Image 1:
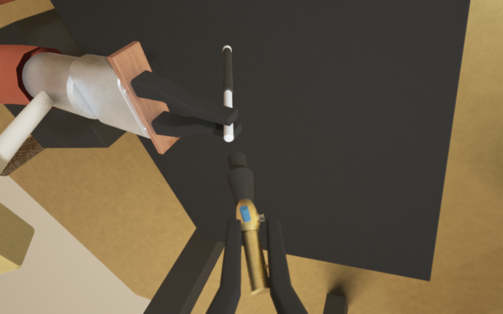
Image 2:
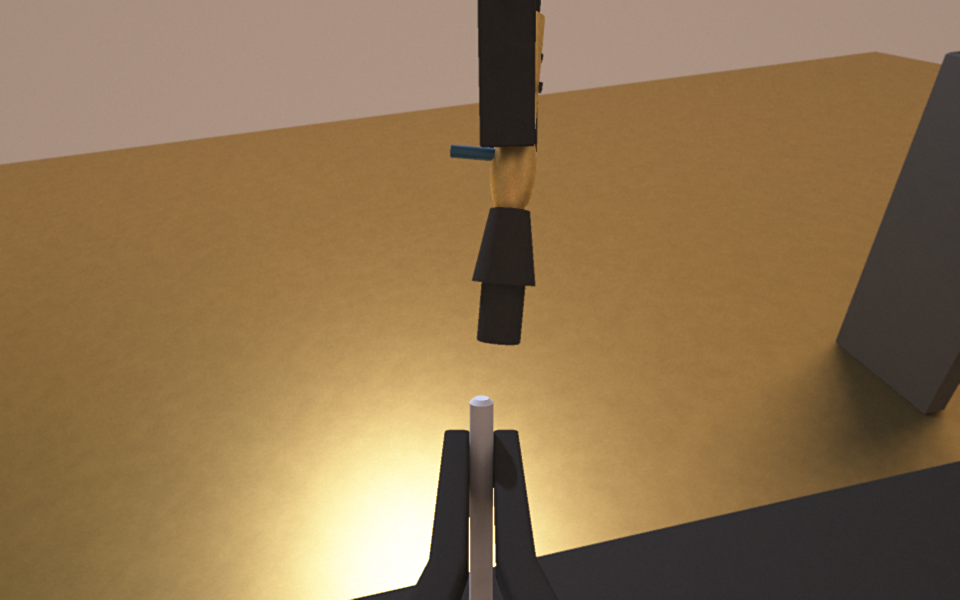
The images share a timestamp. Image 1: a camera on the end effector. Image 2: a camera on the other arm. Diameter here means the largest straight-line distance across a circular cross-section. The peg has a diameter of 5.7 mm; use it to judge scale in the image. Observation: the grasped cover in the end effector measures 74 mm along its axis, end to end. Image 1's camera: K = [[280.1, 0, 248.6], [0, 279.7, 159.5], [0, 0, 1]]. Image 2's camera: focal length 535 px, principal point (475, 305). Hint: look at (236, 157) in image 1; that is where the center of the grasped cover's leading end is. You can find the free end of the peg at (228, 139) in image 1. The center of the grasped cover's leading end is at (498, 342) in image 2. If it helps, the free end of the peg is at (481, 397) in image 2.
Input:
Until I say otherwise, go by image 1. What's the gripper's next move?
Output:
Tilt the grasped cover's tail end 6 degrees left and 4 degrees to the near side, pivoting on its leading end. Move the grasped cover 4 mm left and 3 mm to the near side. Then push it straight on.
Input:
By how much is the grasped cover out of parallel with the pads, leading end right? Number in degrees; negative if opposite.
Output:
-9
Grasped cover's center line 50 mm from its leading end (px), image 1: (250, 237)
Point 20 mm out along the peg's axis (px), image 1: (229, 162)
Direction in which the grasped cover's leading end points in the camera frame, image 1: [-0.17, -0.74, 0.65]
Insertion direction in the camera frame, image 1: [-0.06, -0.70, 0.71]
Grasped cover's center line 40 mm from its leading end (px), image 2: (513, 170)
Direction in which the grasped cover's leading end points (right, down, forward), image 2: [-0.08, 0.99, 0.06]
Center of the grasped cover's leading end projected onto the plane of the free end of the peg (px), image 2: (498, 393)
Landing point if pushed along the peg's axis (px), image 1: (235, 143)
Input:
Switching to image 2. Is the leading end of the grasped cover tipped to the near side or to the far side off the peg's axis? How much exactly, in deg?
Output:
Near side, 5 degrees
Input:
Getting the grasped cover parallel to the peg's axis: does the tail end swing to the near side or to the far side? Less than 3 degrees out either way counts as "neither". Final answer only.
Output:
Near side
